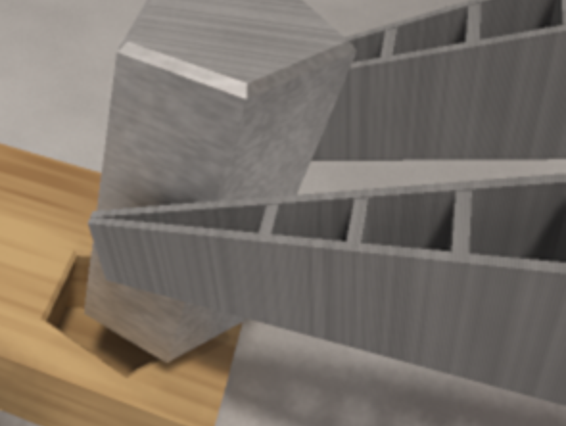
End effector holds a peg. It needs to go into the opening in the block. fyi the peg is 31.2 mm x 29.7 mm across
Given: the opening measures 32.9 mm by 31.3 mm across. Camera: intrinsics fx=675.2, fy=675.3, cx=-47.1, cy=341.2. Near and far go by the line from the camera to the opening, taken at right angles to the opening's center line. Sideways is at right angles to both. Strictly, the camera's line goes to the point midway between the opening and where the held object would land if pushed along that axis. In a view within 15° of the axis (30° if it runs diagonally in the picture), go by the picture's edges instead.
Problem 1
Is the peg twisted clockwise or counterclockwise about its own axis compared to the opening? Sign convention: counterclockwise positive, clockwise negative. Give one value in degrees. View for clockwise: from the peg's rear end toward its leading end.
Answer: 0
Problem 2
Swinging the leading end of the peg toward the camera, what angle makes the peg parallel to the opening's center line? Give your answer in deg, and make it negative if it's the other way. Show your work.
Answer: If it were straight, the peg would be seen about 41° from end-on
It's seen about 43° from end-on
Its rear end leans 43 - 41 = 2° away from the camera, so its leading end points toward the camera
Answer: -2
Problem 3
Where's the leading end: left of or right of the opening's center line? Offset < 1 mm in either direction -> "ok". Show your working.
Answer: Leading end at (160, 302), opening at (124, 305)
Gap along the axis ≈ 4.6 mm
Pushed straight in, it lands at (154, 315)
Its miss has a component of 32.3 px right
Scale that way ≈ 4.82 px/mm
Offset = 32.3 / 4.82 = 6.7 mm
Answer: right
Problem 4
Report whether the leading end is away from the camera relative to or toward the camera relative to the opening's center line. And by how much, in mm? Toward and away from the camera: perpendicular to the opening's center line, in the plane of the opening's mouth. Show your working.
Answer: Leading end at (160, 302), opening at (124, 305)
Gap along the axis ≈ 4.6 mm
Pushed straight in, it lands at (154, 315)
Its miss has a component of 0.5 px toward the camera
Scale that way ≈ 3.65 px/mm
Offset = 0.5 / 3.65 = 0.1 mm
Answer: toward, 0.1 mm
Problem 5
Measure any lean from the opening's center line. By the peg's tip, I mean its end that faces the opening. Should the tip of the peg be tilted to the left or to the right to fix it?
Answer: The tip should be tilted to the left.
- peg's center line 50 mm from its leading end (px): (217, 79)
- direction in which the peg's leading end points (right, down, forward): [0.07, 0.62, 0.78]
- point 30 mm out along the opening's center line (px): (157, 202)
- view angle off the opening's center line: 40°
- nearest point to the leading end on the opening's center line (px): (128, 291)
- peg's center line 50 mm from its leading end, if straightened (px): (243, 91)
